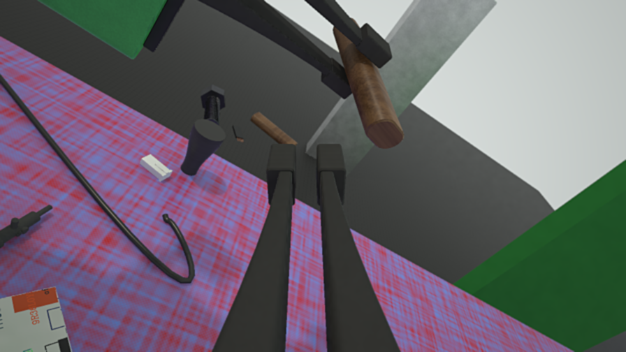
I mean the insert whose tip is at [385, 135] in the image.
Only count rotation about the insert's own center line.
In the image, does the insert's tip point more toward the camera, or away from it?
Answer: toward
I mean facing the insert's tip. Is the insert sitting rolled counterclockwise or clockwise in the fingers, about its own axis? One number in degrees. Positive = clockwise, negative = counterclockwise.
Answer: 14
